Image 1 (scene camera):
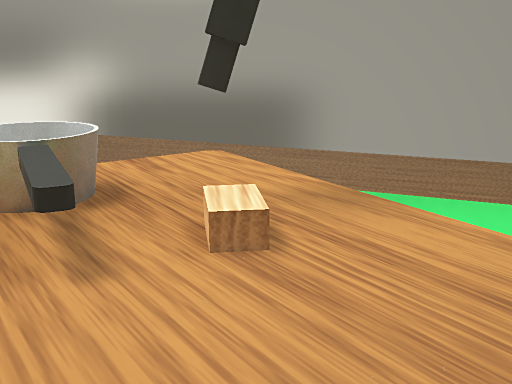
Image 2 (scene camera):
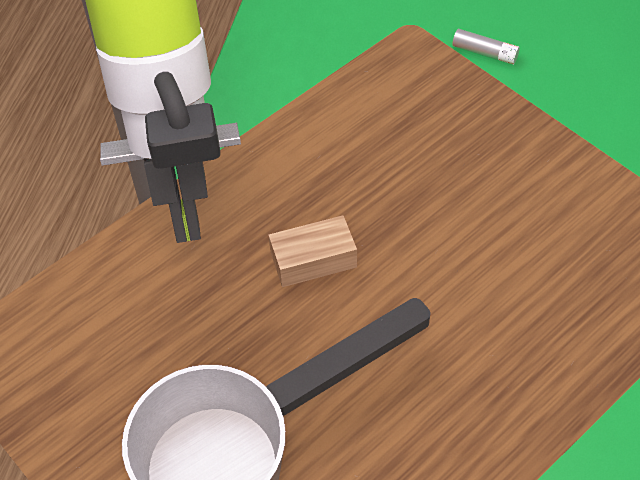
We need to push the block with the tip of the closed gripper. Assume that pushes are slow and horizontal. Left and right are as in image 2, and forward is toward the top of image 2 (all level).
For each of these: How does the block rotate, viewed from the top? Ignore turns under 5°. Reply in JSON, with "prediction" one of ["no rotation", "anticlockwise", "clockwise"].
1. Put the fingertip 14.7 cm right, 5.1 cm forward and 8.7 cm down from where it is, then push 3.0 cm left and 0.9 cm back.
{"prediction": "no rotation"}
